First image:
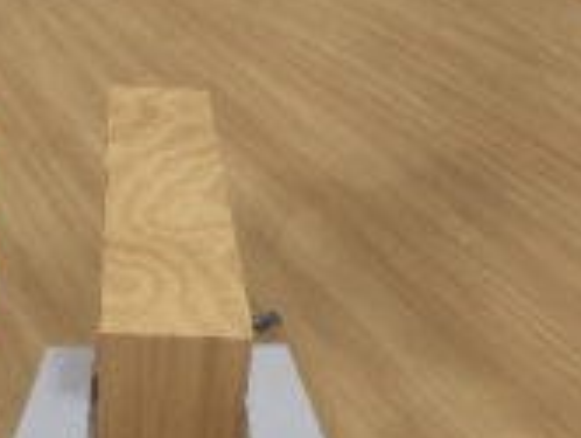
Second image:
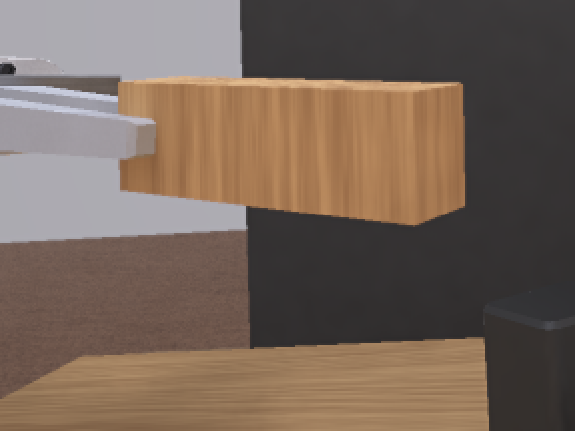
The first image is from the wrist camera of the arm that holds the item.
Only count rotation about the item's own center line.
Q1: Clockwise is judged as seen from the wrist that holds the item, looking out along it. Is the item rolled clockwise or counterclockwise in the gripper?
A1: Clockwise
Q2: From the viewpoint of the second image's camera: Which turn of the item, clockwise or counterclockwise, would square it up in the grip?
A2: Clockwise
